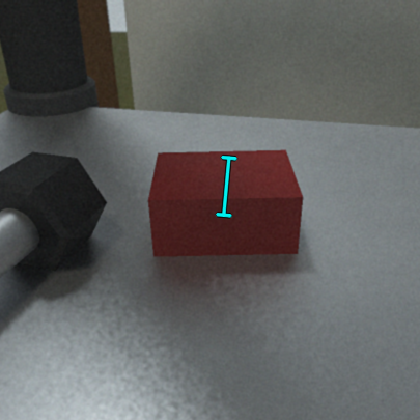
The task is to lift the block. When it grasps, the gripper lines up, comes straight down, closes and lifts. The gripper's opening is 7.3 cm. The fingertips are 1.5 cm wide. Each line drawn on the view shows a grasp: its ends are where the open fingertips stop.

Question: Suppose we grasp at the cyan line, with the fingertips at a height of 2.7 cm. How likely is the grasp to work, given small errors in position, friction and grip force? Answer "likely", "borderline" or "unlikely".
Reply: likely
